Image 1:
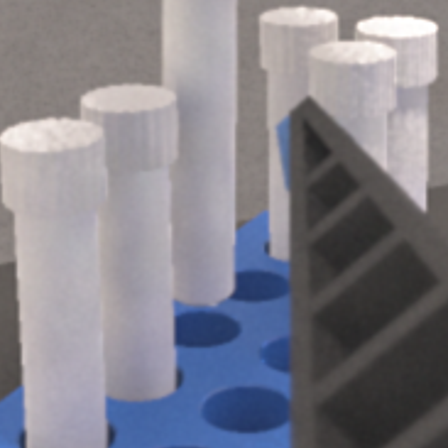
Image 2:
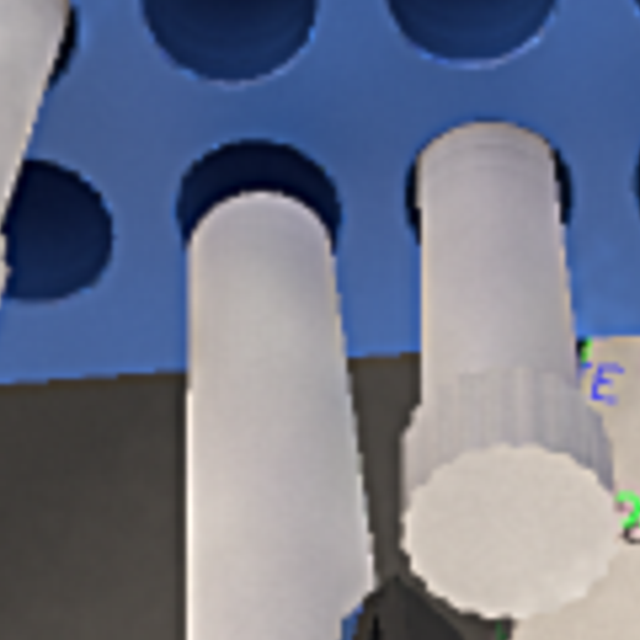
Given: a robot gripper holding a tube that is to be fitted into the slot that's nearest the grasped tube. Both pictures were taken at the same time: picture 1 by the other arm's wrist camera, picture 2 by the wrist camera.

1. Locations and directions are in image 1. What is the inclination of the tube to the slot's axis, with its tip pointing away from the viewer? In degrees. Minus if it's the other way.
7

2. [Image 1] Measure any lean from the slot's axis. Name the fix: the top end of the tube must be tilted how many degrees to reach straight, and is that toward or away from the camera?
7 degrees away from the camera

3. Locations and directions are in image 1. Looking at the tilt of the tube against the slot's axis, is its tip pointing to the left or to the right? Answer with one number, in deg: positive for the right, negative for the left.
-1

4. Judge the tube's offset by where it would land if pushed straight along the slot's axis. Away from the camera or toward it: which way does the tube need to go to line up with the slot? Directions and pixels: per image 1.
away

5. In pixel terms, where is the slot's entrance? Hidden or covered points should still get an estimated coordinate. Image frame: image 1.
(200, 327)

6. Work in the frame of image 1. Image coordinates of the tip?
(199, 289)

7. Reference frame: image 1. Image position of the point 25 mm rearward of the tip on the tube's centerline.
(199, 190)

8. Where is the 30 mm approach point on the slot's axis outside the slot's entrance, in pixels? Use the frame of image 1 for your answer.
(196, 203)

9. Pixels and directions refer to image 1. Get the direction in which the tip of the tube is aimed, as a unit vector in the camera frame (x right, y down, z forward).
[0.00, 0.94, 0.34]

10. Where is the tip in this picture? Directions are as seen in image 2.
(260, 254)

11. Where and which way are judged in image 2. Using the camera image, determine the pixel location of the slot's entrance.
(258, 216)

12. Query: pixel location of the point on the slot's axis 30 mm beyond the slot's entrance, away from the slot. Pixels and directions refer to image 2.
(241, 361)

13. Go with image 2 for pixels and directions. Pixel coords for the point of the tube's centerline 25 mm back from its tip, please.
(267, 361)

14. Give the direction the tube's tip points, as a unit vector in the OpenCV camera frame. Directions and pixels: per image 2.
[-0.10, -0.41, 0.91]

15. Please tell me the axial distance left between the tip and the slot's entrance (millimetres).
9.7

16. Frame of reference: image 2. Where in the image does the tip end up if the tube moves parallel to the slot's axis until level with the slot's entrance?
(265, 210)

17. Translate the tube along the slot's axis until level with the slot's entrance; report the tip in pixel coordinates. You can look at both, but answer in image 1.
(200, 329)

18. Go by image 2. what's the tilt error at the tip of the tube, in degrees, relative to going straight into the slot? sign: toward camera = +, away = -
-6°

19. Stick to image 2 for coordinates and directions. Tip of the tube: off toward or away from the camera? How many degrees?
Away, 6°
